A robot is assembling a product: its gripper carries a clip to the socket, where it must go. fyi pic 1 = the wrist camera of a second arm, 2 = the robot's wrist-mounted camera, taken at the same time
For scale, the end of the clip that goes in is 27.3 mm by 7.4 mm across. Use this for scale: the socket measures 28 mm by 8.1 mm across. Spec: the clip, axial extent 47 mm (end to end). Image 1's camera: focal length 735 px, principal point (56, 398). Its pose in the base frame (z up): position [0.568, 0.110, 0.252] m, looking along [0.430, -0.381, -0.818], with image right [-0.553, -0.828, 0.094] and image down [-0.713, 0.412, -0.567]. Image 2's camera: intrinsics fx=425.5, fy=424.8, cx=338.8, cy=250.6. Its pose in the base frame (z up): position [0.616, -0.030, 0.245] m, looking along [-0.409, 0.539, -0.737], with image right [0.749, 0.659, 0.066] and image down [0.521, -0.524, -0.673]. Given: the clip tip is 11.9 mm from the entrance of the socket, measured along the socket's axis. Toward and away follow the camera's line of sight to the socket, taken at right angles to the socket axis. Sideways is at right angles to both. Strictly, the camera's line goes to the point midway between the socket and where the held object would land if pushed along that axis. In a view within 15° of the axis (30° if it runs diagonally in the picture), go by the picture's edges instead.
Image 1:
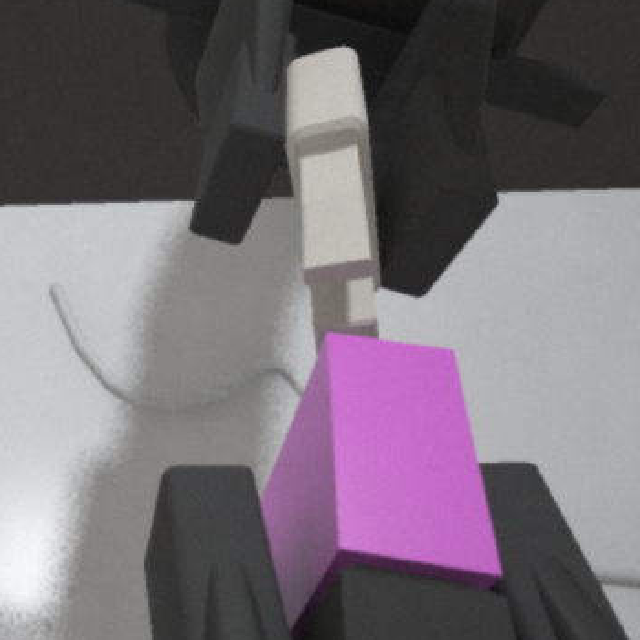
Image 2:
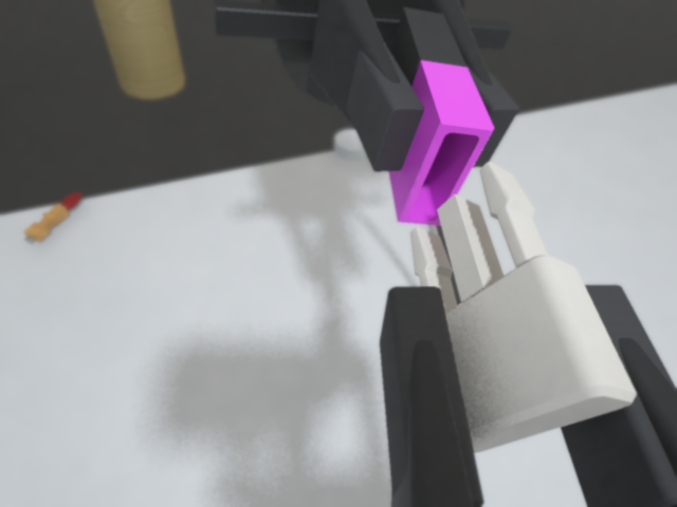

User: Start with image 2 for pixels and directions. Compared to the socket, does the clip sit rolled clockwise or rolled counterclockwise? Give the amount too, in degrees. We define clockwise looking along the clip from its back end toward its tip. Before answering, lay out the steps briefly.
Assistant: Across its tip, its midline runs from (421, 237) to (501, 168)
Matched to the socket, that would run from (437, 241) to (482, 162)
So it's rolled about 21° clockwise
Answer: Clockwise, 21 degrees
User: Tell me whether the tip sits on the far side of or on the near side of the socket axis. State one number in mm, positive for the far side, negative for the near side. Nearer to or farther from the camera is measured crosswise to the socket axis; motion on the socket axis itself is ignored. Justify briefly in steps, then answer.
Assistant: Image 2: tip at (457, 206), socket at (440, 181)
Image 1: tip at (346, 341), socket at (341, 435)
Let g be the gap along the axis, d the offset away from image 2's camera, and s the offset to the right in image 2
s ≈ 2.1 mm
In image 2 it looks 6.2 mm out along the axis: 0.71 g + 0.7 d - 0.01 s = 6.2
In image 1 it looks 11.6 mm out along the axis: 0.78 g - 0.39 d + 0.49 s = 11.6
Solving: g = 11.9 mm, d = -3.2 mm
Answer: -3.2
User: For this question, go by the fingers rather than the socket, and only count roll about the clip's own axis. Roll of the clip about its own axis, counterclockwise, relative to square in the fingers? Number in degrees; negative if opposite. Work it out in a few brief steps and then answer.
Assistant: Across its tip, its midline runs from (421, 237) to (501, 168)
Square in the fingers, that would run from (446, 241) to (472, 162)
So it's rolled about 31° clockwise
Answer: -31
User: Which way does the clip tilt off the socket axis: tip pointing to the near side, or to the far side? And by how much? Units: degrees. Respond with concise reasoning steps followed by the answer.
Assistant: Tip at (457, 206)
30 mm back along its center line: (495, 330)
If it were straight, that would be at (495, 330)
The difference has a component of 0.0 px to the far side
At about 2.44 px/mm, that's 0.0 / 2.44 = 0.0 mm
Its back end leans asin(0.0 / 30) = 0° that way
Answer: 0 degrees
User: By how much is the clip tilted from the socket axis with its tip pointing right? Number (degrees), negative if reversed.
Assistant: 0
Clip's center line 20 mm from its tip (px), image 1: (338, 241)
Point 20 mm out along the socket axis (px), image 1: (333, 319)
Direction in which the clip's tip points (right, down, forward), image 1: [-0.19, 0.75, -0.64]
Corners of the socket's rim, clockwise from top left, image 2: (446, 131), (481, 136), (436, 221), (407, 218)
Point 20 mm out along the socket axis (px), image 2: (459, 246)
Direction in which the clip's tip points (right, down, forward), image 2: [-0.05, -0.79, 0.61]
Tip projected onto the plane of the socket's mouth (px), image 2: (446, 169)
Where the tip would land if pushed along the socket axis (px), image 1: (352, 414)
